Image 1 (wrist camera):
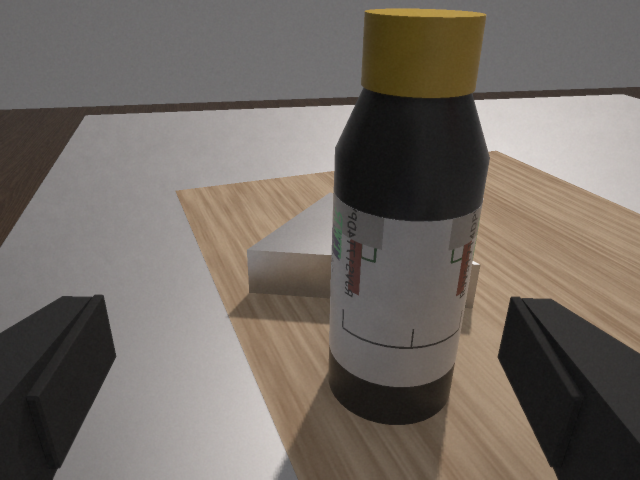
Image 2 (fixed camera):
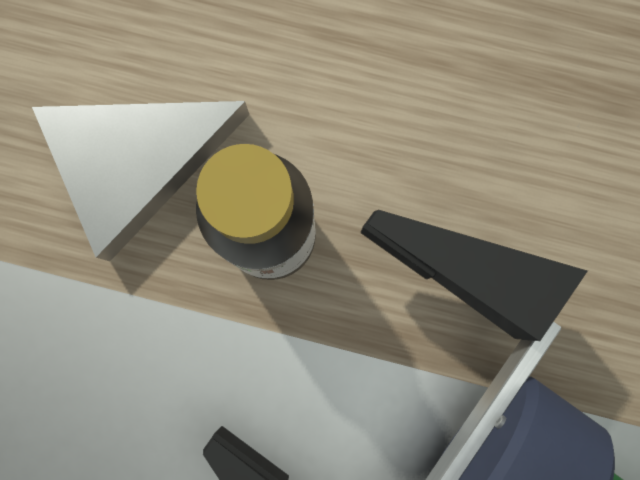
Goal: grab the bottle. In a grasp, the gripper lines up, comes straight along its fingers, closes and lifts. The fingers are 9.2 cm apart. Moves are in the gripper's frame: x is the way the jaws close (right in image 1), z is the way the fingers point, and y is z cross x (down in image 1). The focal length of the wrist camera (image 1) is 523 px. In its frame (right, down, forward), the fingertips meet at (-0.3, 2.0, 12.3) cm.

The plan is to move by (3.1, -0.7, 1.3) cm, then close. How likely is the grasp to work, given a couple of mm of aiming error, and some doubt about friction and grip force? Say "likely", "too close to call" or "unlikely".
unlikely

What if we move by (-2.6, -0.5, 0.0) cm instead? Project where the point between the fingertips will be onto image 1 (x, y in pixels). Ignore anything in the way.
(193, 309)

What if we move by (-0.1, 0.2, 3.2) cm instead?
(305, 265)
